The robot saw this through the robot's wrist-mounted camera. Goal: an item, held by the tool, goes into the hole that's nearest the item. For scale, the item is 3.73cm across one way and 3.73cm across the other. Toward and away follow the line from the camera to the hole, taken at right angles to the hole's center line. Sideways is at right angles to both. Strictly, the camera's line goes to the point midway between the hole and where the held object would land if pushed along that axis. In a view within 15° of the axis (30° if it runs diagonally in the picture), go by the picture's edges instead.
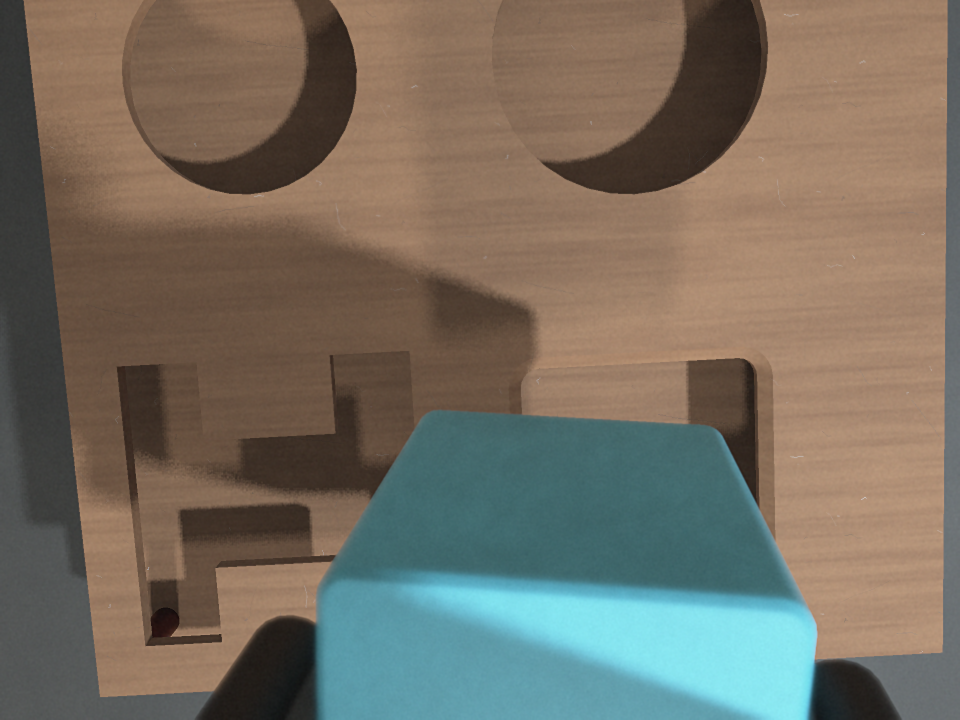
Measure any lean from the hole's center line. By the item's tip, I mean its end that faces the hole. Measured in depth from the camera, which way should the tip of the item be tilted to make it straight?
Away from the camera
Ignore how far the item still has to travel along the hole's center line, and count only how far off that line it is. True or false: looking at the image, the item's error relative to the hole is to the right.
False
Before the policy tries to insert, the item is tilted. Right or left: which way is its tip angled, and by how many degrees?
Right, 8 degrees
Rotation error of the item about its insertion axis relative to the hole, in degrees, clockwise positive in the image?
+5
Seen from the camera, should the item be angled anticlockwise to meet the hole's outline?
Yes
